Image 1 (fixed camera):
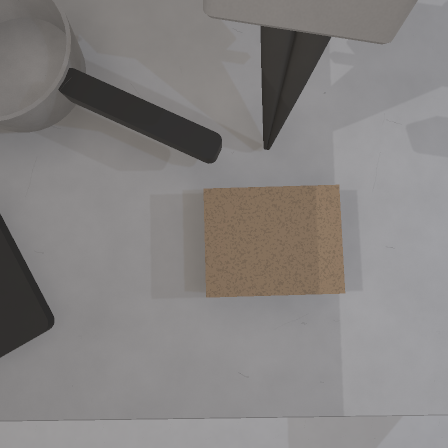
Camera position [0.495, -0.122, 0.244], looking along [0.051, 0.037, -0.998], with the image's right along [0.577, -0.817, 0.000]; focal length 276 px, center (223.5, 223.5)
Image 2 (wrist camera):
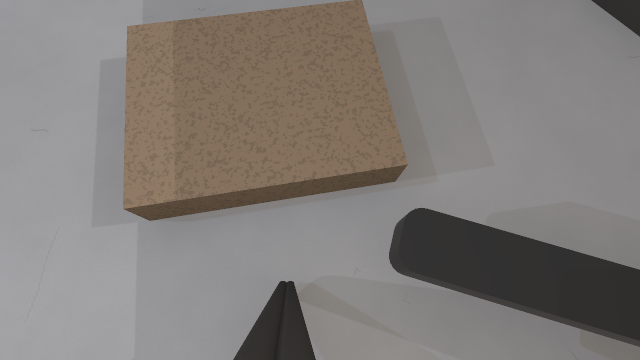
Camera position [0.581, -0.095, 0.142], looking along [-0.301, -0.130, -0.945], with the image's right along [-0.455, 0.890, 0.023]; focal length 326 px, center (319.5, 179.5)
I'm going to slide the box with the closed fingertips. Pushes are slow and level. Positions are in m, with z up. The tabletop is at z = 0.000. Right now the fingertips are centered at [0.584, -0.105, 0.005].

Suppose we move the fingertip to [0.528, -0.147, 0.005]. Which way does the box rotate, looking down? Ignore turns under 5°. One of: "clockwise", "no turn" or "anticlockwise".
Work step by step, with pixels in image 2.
The push goes from [287, 289] to [266, 132].
In image 2, it goes mostly up.
The center of mass is at [261, 104]. Projected to the push's height, it's at [263, 111].
The push's line passes through the center of mass.
Pushing up, through the center of mass, slides it with almost no turn.
Answer: no turn
